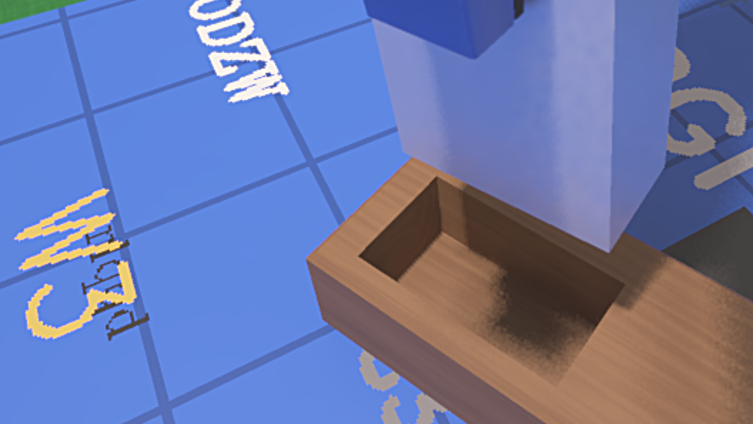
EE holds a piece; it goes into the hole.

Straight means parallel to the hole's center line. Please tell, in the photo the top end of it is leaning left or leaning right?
left

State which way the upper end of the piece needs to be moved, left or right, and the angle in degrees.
Right, 4 degrees

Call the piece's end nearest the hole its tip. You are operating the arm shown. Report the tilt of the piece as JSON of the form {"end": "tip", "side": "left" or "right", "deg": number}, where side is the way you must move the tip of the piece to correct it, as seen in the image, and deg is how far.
{"end": "tip", "side": "left", "deg": 4}

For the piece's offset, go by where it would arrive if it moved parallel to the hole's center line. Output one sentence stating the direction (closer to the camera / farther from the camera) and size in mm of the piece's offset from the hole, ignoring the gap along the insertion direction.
The piece is 5 mm farther from the camera.

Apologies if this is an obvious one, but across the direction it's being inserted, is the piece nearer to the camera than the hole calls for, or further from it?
further

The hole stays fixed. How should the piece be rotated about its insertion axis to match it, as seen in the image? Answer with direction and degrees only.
clockwise 2 degrees

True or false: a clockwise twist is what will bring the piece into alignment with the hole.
True

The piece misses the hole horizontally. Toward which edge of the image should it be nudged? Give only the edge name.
left

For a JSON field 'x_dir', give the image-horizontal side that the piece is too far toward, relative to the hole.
right
